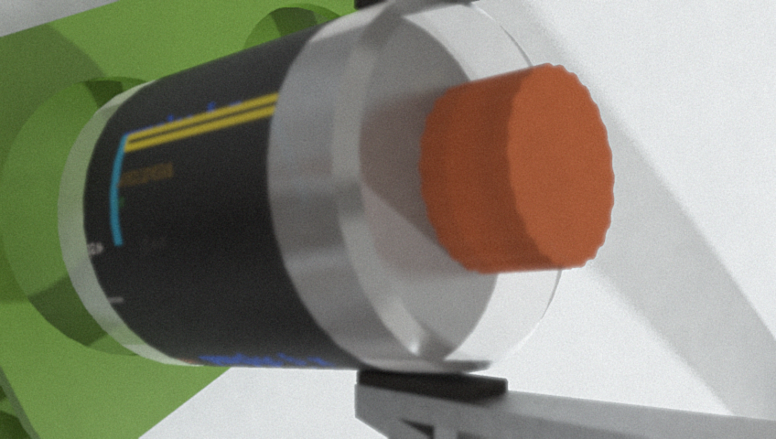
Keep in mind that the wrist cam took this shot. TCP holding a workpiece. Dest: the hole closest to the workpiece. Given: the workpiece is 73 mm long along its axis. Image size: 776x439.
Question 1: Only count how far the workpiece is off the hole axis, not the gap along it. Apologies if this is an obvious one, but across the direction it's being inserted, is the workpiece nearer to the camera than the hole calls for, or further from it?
nearer
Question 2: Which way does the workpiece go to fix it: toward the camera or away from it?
Away from the camera, 2.4 mm.
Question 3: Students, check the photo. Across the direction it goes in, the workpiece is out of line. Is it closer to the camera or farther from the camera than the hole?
Closer
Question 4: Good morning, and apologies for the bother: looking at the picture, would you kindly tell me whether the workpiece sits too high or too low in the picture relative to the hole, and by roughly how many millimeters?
Too low, by 2.7 mm
